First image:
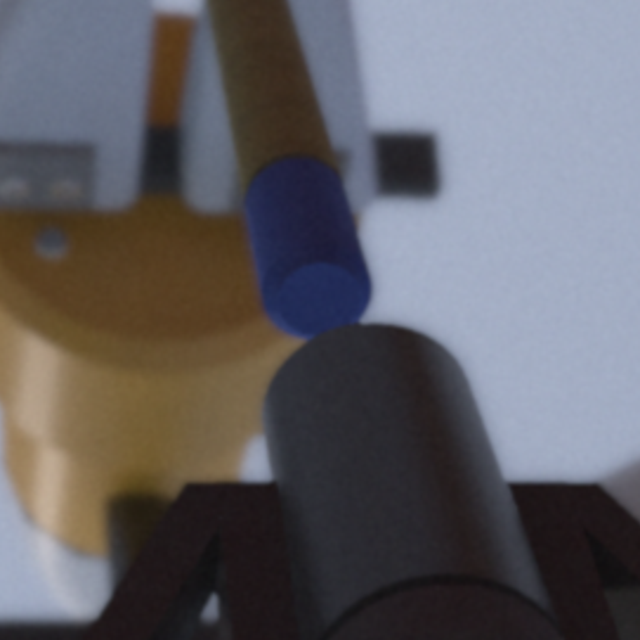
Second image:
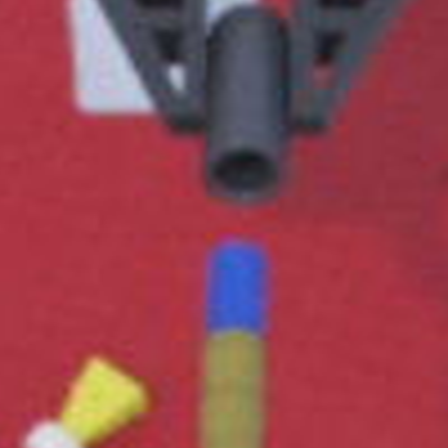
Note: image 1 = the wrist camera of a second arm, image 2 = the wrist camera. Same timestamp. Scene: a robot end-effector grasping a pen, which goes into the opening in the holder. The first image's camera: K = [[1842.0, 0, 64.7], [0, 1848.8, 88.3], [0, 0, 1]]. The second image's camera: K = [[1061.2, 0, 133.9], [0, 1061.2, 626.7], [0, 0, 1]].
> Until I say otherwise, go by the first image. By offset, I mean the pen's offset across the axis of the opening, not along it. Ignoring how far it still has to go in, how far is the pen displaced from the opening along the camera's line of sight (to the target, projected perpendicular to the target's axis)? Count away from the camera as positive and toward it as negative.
+1.2 mm
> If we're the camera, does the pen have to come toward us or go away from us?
toward us
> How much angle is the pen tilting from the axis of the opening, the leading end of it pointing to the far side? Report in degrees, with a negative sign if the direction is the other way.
0
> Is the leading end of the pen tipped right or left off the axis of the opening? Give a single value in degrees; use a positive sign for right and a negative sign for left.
0
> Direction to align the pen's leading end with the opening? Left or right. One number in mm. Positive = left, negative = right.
-1.1
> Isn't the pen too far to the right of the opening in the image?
No
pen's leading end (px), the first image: (319, 299)
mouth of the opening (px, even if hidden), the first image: (366, 409)
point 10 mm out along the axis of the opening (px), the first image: (342, 320)
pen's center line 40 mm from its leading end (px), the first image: (260, 58)
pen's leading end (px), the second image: (236, 256)
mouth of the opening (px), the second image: (243, 177)
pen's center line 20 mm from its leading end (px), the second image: (232, 382)
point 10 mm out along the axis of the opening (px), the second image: (242, 234)
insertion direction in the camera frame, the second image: [0.06, -0.94, 0.34]
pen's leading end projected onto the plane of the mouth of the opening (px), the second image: (238, 169)
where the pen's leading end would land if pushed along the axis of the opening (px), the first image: (351, 430)
